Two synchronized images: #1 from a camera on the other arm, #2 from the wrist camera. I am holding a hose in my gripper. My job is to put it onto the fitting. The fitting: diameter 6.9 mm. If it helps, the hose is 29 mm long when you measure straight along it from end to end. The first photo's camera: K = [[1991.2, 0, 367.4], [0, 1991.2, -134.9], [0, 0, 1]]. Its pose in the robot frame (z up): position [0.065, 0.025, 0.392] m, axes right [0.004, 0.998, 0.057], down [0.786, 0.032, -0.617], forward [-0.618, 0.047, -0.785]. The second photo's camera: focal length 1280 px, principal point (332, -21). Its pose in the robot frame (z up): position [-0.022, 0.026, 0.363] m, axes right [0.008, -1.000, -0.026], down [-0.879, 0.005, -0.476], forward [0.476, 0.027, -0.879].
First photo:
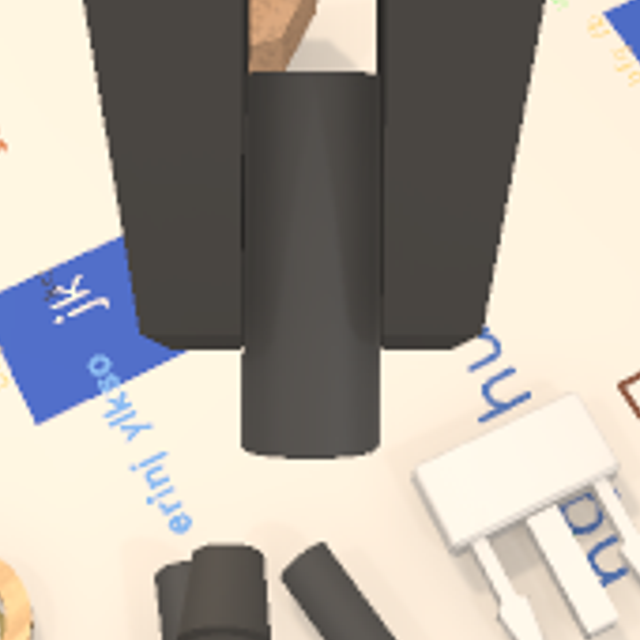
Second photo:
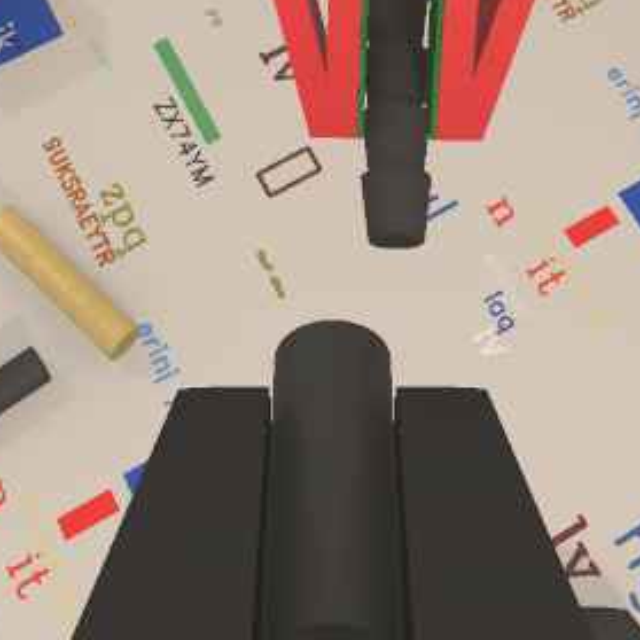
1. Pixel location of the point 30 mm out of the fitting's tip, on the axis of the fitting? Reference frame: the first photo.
(246, 196)

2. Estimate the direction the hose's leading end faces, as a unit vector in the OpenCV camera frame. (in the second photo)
[0.00, -0.52, 0.85]

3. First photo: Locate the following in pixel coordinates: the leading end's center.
(310, 449)

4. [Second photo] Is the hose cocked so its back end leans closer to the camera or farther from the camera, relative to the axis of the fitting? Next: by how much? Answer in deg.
30.6° closer

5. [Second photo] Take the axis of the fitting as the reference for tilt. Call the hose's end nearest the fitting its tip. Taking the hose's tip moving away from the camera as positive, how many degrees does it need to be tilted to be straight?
-30.6°

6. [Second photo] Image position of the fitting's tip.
(396, 241)

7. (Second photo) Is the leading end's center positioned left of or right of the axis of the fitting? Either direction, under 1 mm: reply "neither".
Left

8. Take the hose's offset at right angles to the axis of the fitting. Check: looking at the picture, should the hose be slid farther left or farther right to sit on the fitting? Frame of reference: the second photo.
Farther right

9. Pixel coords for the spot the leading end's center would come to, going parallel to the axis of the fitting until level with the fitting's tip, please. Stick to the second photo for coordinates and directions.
(334, 252)

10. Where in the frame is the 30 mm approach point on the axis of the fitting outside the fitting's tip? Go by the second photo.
(398, 594)

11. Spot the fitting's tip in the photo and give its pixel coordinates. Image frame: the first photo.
(228, 556)

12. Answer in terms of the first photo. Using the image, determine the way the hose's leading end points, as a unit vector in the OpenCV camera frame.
[-0.01, 0.99, -0.14]

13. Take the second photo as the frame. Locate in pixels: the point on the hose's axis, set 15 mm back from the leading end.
(332, 498)

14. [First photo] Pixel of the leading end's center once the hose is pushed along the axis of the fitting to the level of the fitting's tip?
(306, 577)

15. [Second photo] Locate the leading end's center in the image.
(332, 358)

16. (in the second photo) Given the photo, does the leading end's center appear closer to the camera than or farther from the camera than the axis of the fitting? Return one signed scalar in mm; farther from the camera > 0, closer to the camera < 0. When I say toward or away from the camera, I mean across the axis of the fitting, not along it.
4.2

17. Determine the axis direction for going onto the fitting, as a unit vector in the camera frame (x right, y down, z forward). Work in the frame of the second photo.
[0.02, -0.88, 0.47]

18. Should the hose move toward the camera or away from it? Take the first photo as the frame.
toward

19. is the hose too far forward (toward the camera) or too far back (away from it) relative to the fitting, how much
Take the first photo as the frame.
too far back, 4.2 mm
